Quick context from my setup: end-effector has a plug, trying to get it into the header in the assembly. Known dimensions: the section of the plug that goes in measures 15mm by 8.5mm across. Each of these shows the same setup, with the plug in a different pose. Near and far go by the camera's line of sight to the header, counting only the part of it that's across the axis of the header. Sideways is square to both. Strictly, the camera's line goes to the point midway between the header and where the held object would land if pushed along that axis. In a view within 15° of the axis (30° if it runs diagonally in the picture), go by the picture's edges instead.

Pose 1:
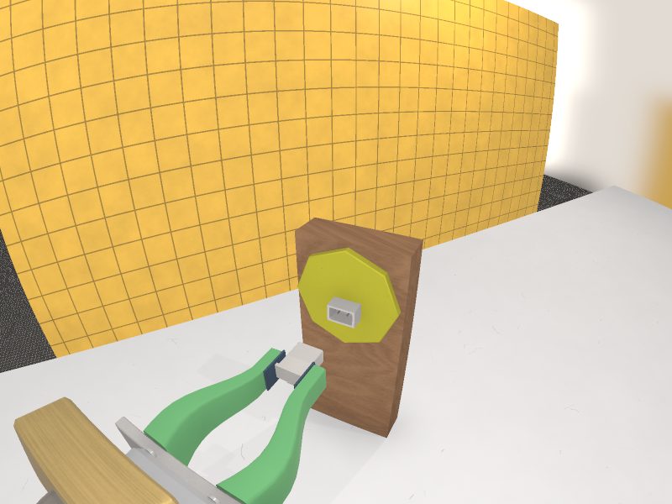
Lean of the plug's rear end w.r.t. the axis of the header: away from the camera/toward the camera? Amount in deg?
0°
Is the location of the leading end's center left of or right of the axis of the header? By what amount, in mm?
0.0 mm
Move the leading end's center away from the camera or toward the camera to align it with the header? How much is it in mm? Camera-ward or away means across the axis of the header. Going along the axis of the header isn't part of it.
0.0 mm
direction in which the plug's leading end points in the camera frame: [0.47, -0.42, 0.78]

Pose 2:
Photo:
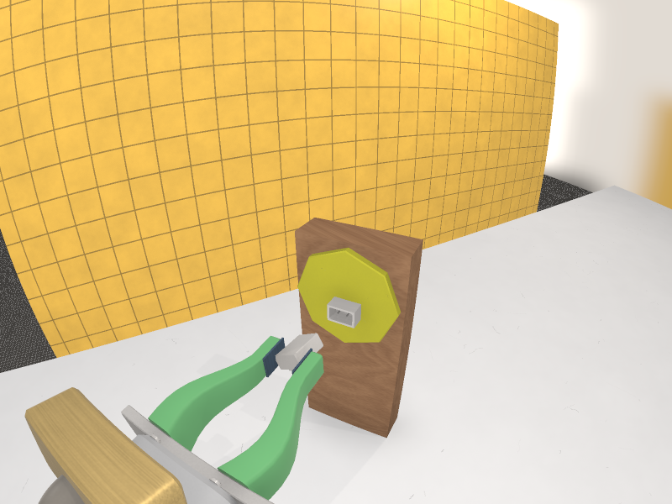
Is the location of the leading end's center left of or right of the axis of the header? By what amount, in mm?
4.0 mm left
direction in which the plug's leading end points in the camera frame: [0.53, -0.38, 0.75]

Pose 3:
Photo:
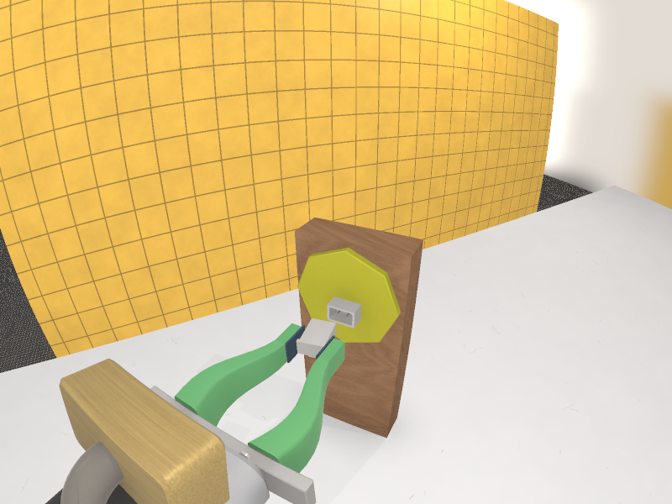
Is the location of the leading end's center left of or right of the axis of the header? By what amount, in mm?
3.9 mm left
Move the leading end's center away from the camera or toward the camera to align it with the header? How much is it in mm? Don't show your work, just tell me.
2.3 mm toward
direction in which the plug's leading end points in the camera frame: [0.30, -0.46, 0.83]
